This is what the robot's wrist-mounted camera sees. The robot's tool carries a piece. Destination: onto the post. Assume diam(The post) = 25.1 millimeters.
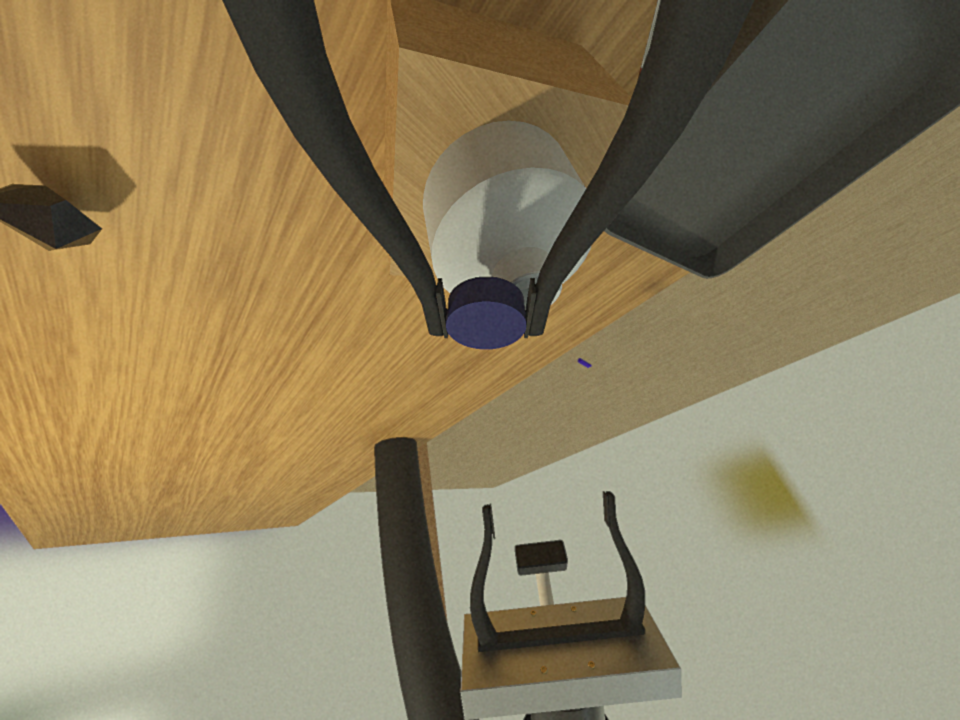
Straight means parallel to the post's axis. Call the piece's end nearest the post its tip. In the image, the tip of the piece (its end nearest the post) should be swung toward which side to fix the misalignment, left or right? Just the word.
left
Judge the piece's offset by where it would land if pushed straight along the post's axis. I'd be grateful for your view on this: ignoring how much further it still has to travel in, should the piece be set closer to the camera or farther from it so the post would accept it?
farther
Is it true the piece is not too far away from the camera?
Yes
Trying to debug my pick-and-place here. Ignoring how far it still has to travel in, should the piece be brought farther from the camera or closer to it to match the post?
Farther
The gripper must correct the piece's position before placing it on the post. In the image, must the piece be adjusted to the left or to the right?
To the right
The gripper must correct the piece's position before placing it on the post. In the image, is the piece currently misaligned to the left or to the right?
To the left
